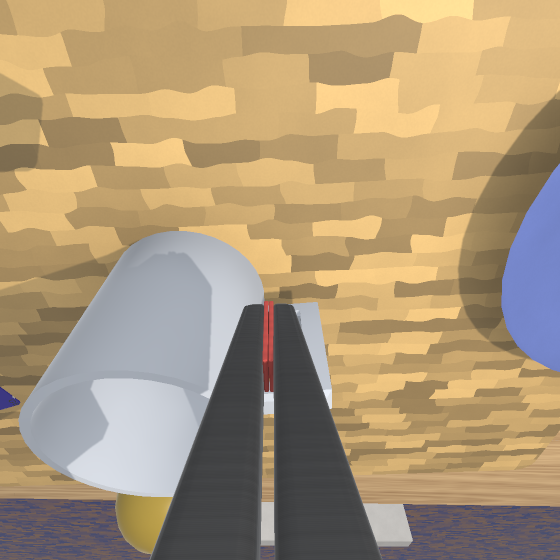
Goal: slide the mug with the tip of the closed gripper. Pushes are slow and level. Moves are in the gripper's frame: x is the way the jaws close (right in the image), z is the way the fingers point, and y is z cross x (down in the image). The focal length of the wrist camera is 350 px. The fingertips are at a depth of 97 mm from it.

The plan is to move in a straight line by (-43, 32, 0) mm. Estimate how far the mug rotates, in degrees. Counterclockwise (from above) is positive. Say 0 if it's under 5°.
23

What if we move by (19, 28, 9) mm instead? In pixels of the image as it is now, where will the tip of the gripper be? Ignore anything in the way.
(325, 358)

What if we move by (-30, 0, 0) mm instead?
(161, 318)

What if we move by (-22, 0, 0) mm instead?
(191, 317)

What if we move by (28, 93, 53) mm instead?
(325, 376)

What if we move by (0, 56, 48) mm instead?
(272, 336)

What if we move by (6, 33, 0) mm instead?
(288, 390)

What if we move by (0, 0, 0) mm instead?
(269, 316)
